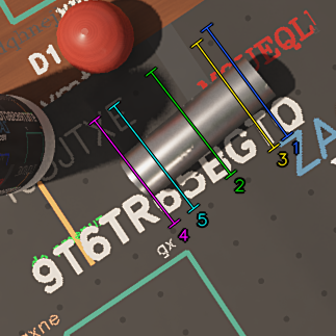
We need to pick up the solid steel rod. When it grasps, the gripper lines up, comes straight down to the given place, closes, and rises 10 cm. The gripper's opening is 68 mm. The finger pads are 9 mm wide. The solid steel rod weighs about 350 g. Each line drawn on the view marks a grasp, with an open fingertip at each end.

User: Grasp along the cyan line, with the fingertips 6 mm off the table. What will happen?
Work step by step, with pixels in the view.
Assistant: Open fingertips: (114, 105) and (193, 208)
Way in: clear.
The fingers overlap it by 21 mm from their tips.
Width at the pads: 26 mm
Once gripped, the pads press on it head-on.
Weight: about 350 g
Center of mass: (198, 126), 29 mm horizontally from the middle of where it's gripped
The pads can hold that.
Answer: It's held firmly, and lifts cleanly.
